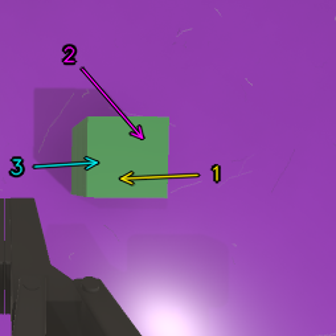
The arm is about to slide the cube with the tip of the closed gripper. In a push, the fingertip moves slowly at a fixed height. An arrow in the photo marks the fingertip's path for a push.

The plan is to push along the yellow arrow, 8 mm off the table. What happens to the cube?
It slides, and turns clockwise by about 25° (seen from above).
